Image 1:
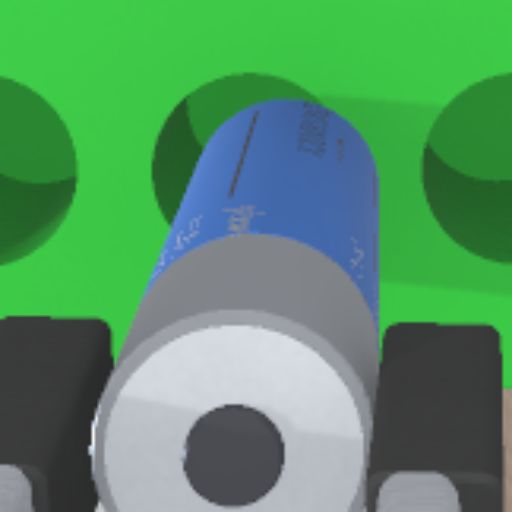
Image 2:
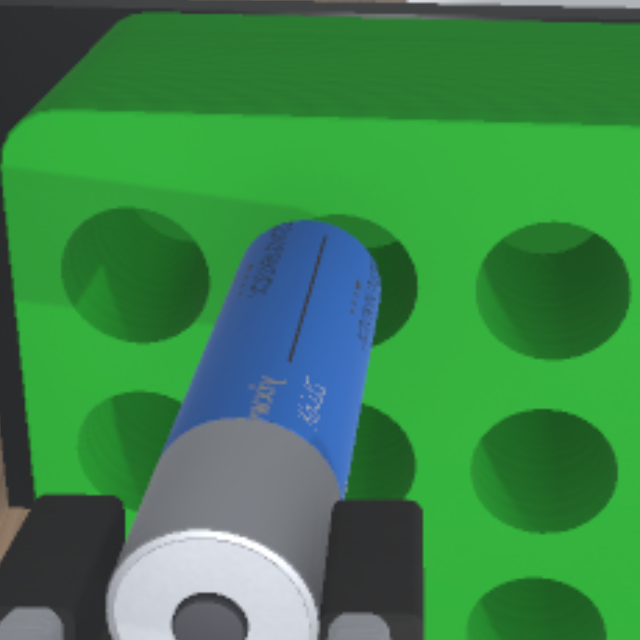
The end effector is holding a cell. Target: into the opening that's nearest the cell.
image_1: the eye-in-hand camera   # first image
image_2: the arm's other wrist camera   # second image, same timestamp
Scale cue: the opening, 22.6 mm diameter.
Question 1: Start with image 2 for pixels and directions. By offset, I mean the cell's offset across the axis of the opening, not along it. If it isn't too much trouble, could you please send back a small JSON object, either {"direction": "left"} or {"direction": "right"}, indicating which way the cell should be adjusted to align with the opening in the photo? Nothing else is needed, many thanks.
{"direction": "right"}
